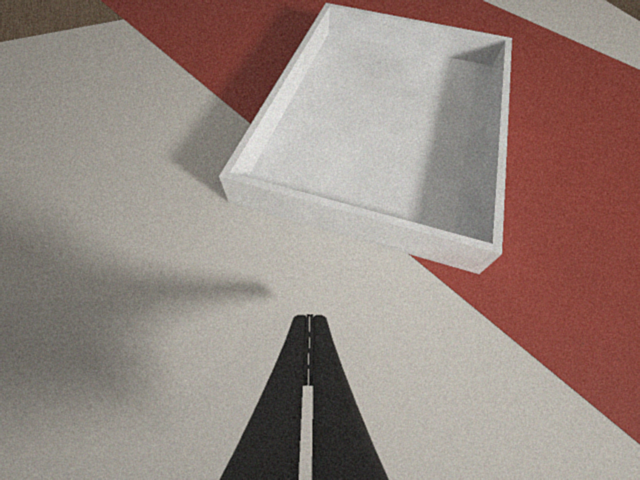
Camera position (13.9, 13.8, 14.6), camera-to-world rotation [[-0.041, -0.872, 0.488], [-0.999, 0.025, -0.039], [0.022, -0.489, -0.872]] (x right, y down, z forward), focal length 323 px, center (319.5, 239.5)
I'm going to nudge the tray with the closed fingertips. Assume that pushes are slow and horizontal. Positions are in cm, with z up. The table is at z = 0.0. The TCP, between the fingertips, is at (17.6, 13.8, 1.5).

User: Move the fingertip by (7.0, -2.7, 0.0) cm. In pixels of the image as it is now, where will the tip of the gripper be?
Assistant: (358, 182)

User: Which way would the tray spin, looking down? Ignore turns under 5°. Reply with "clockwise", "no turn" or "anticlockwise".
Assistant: no turn
